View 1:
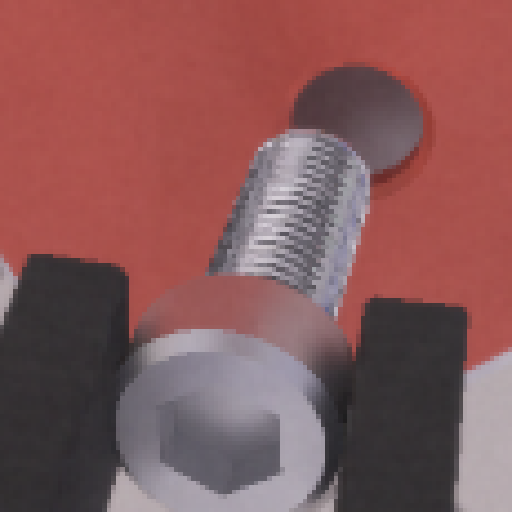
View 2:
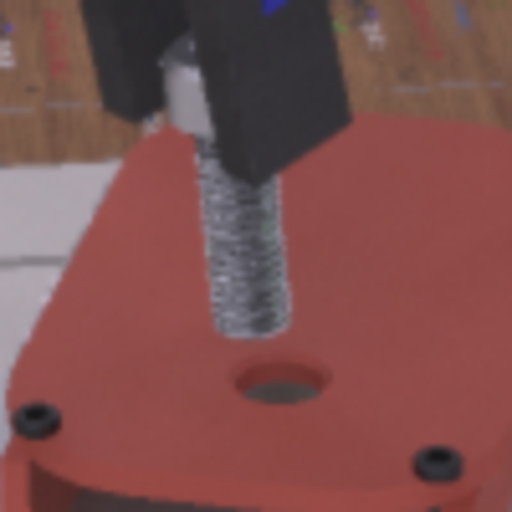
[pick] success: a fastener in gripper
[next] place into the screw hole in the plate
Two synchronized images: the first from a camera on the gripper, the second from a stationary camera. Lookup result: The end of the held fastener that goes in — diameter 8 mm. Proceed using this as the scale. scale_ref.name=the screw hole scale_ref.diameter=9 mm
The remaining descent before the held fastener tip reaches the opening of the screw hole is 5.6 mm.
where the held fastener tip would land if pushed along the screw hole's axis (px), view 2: (253, 373)
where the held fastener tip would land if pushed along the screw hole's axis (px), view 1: (319, 147)
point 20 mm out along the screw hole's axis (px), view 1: (328, 263)
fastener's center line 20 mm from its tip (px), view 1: (255, 339)
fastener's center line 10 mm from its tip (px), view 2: (243, 233)
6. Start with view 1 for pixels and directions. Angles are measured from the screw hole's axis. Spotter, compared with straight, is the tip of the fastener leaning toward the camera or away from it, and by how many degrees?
Toward the camera, 3°
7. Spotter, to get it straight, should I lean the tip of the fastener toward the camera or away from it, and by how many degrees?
Away from the camera, 3°
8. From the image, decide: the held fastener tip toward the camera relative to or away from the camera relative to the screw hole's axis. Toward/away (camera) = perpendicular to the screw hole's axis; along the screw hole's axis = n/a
away
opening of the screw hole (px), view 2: (280, 377)
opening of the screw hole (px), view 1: (355, 130)
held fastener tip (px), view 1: (310, 181)
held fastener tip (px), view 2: (252, 323)
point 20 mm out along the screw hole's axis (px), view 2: (276, 196)
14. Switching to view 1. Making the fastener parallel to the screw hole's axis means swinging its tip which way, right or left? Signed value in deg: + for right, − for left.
-3
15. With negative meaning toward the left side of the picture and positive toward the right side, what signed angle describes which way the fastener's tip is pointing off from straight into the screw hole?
+3°
